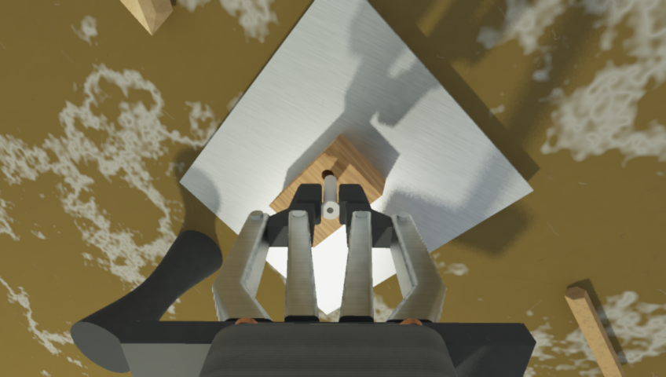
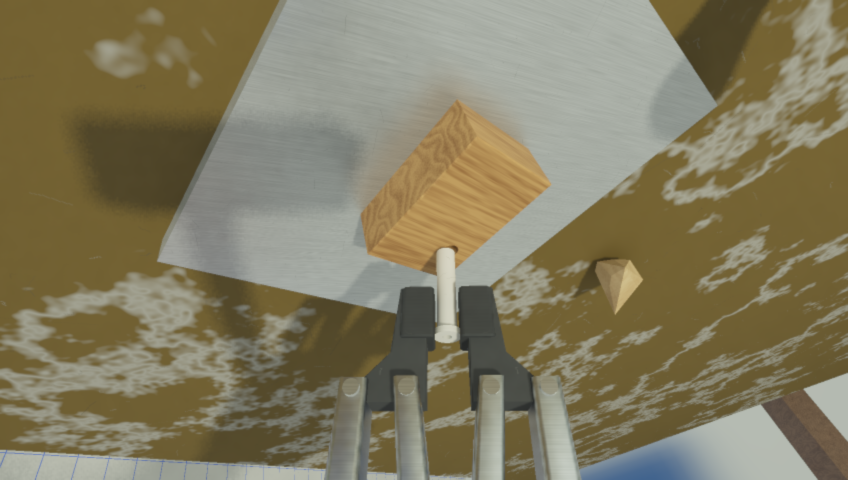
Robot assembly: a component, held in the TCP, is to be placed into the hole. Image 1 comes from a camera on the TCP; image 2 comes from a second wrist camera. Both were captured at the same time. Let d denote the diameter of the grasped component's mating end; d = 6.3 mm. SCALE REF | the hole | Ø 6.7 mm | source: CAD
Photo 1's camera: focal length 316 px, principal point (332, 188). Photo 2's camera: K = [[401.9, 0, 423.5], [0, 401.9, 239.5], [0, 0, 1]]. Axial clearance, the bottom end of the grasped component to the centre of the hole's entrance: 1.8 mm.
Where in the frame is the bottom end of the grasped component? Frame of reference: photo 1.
(330, 180)
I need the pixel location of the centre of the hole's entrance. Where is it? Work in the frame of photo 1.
(327, 175)
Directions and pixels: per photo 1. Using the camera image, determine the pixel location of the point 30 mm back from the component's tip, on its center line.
(330, 208)
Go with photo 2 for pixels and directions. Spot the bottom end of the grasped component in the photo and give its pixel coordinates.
(445, 253)
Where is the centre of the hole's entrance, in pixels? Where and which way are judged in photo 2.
(449, 251)
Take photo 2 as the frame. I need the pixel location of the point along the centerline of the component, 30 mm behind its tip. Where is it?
(447, 331)
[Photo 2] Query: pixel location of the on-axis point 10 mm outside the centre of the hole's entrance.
(457, 273)
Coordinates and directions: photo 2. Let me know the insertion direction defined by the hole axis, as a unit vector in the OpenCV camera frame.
[-0.23, -0.74, 0.63]
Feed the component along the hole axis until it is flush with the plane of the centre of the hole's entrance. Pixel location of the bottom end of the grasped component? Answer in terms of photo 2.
(444, 249)
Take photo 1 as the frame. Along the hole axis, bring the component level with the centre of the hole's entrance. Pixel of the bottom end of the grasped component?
(331, 179)
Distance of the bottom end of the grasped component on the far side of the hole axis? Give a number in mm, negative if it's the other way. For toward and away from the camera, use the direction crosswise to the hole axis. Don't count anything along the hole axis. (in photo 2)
-2.3
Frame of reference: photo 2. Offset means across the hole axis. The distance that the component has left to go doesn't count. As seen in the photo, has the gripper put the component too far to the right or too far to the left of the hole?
It has put it too far to the left.
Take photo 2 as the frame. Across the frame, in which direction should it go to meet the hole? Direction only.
right
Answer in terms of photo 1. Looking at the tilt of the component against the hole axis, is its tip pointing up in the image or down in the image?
Down
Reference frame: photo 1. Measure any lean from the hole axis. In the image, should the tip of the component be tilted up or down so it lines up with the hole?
up
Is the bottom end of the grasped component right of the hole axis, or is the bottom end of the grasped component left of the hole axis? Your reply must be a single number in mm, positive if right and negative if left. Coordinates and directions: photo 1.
+1.9
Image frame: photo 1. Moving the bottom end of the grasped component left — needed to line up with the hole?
Yes
